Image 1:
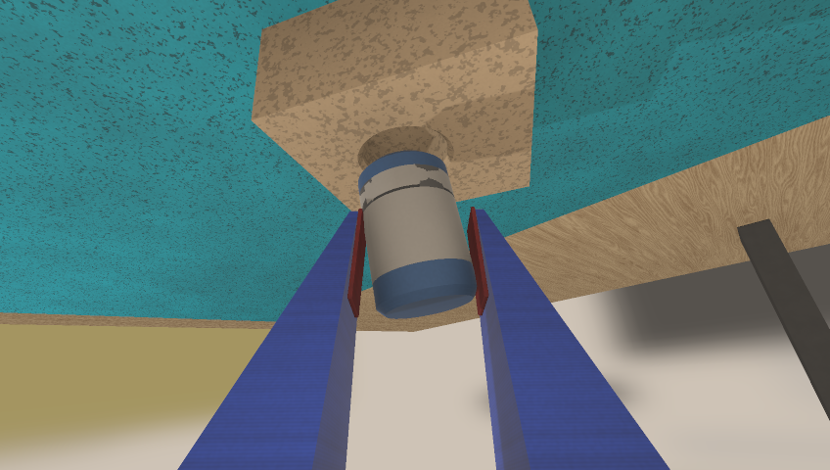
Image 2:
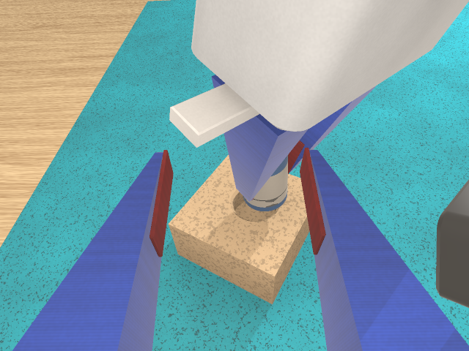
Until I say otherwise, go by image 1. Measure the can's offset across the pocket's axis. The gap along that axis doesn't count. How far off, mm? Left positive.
1.9 mm

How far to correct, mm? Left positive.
-1.9 mm

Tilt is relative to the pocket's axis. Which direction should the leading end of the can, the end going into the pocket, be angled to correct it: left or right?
right

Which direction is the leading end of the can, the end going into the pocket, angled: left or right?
left

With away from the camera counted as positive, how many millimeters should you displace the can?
6.6 mm
